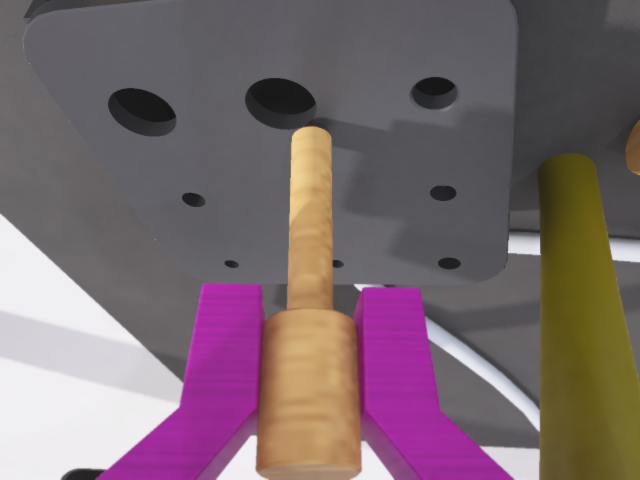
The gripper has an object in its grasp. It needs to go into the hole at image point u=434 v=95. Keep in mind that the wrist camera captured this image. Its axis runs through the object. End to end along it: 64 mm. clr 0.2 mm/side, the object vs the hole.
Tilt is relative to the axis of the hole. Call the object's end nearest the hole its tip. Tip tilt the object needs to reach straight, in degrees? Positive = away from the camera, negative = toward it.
+2°
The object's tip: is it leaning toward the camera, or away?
toward
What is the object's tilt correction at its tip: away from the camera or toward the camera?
The tip needs 2° away from the camera.
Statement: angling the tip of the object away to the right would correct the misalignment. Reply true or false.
true
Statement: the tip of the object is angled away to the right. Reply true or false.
false
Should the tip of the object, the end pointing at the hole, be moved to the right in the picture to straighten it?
Yes
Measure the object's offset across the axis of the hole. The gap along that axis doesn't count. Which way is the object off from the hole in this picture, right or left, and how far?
Left, 22 mm
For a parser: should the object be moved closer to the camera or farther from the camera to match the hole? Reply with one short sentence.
It should be moved closer to the camera.
